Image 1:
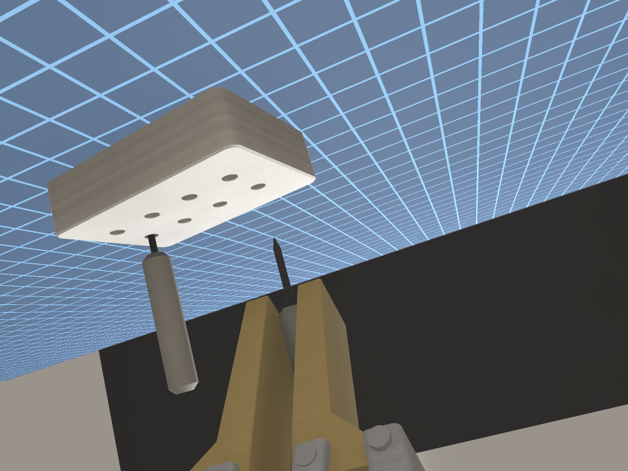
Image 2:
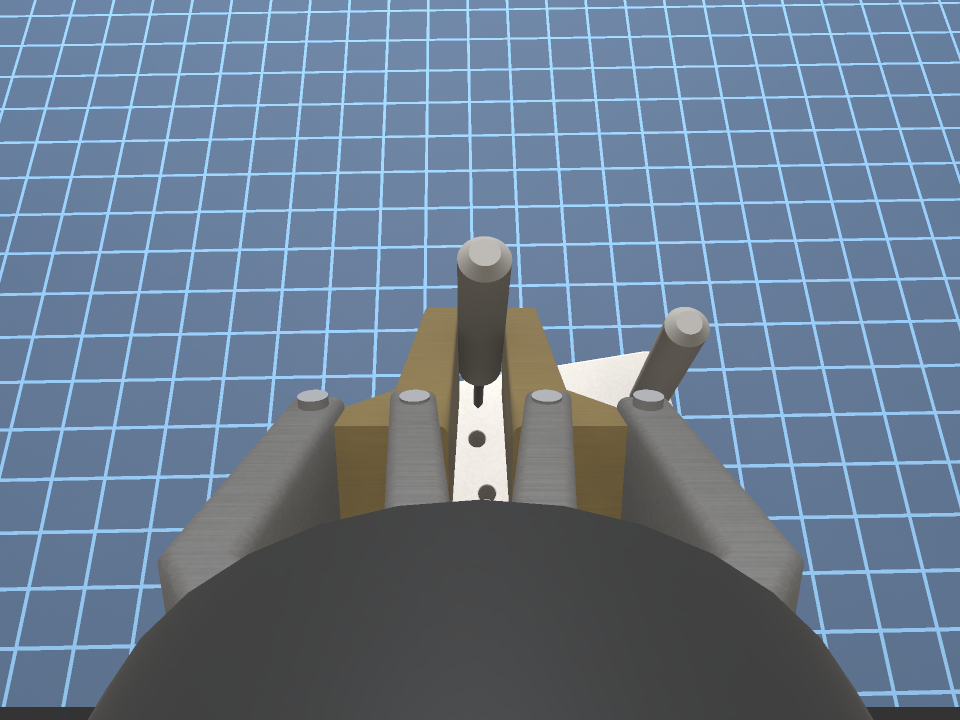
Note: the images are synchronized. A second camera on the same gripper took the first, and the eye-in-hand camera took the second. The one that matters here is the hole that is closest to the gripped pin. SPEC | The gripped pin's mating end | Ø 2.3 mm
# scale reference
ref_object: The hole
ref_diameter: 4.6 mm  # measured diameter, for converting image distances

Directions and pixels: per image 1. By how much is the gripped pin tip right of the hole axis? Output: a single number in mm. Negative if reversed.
1

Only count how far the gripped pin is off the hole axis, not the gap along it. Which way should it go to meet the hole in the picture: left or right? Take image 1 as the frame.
Left

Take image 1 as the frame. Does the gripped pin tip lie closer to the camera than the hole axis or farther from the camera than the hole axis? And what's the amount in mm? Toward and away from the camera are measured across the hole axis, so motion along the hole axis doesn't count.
3 mm farther

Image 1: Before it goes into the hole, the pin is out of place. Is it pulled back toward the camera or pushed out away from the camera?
Pushed out
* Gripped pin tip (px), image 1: (274, 237)
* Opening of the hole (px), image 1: (258, 186)
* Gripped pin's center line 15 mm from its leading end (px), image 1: (286, 284)
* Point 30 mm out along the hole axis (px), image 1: (283, 279)
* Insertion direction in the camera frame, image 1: [-0.27, -0.94, 0.22]
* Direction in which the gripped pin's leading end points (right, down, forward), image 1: [-0.27, -0.95, 0.18]
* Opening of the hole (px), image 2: (477, 439)
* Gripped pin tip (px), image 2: (477, 407)
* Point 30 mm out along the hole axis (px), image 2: (476, 398)
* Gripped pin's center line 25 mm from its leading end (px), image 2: (479, 363)
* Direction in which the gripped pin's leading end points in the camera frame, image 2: [-0.02, 0.44, 0.90]
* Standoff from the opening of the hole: 16 mm
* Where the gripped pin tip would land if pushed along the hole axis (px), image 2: (478, 429)
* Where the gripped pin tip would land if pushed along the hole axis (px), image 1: (260, 189)

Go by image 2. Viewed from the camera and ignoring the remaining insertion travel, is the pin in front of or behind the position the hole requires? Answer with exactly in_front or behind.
behind

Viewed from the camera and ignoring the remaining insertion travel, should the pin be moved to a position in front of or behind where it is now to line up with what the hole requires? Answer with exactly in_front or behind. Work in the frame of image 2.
in_front

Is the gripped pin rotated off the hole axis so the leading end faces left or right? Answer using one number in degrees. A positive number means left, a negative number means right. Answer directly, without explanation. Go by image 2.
1.2
